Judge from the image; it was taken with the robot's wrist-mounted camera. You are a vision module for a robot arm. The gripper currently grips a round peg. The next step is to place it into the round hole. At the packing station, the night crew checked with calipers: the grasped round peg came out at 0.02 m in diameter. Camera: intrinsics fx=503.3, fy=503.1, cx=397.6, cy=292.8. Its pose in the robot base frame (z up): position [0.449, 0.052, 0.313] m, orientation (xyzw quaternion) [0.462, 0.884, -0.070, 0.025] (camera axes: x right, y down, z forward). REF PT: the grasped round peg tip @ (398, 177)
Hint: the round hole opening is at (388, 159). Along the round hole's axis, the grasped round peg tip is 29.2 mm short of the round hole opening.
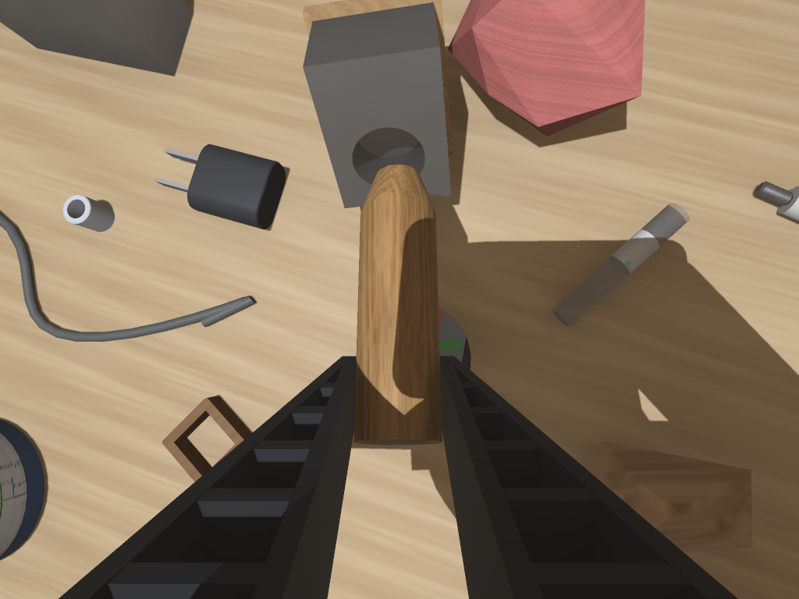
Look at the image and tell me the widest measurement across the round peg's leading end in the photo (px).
44 px

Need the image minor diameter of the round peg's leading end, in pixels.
25 px

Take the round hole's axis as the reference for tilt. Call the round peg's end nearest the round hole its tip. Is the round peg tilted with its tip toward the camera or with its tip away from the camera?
It's tilted 19° with its tip toward the camera.

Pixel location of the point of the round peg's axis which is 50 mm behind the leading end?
(398, 356)

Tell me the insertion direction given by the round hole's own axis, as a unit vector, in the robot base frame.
[-0.64, -0.54, -0.54]

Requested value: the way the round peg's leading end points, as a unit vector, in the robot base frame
[-0.78, -0.58, -0.25]

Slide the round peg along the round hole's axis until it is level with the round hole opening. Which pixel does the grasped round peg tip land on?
(396, 117)

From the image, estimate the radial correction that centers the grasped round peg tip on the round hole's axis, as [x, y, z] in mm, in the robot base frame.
[9.3, 1.5, -12.6]

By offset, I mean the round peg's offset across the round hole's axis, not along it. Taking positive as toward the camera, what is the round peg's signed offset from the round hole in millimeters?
+15.5 mm

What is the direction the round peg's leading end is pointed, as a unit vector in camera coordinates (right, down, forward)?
[0.00, -0.94, 0.35]

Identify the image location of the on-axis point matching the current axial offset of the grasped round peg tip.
(389, 219)
